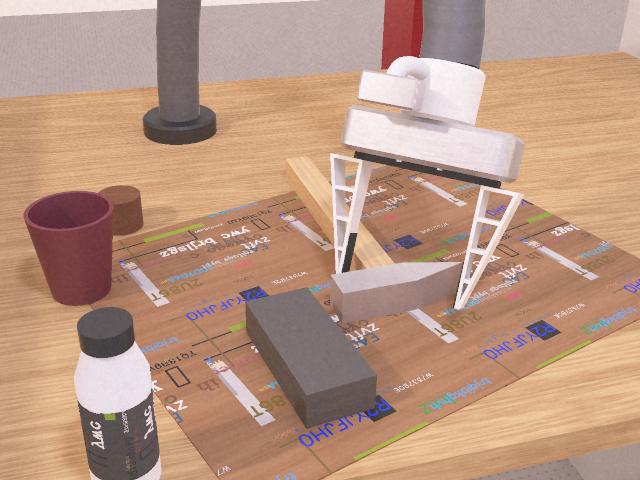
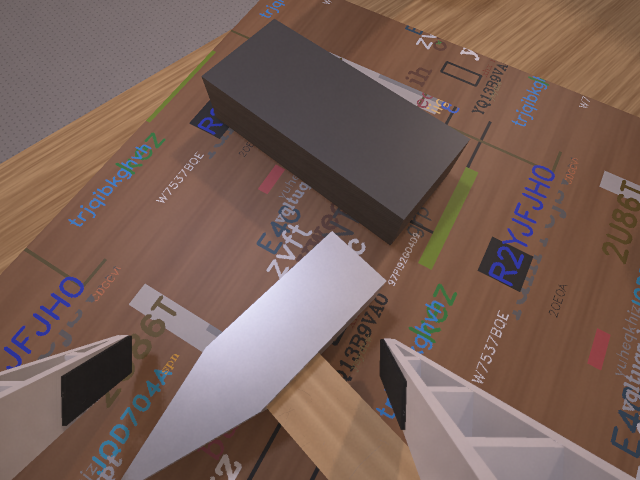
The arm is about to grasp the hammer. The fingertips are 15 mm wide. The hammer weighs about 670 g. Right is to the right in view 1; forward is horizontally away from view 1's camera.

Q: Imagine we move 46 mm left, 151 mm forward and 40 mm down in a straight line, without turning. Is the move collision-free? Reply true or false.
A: false
